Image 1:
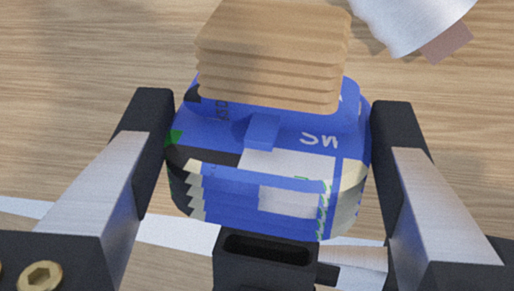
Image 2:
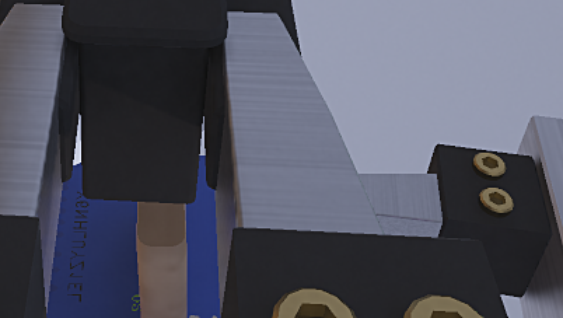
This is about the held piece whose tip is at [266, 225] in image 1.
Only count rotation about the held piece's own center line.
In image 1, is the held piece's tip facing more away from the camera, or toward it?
Away
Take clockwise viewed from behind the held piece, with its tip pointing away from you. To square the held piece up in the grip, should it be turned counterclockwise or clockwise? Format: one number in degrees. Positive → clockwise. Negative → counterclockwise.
-9
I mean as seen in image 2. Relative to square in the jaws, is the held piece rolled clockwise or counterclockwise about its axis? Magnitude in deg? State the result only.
Counterclockwise, 9°
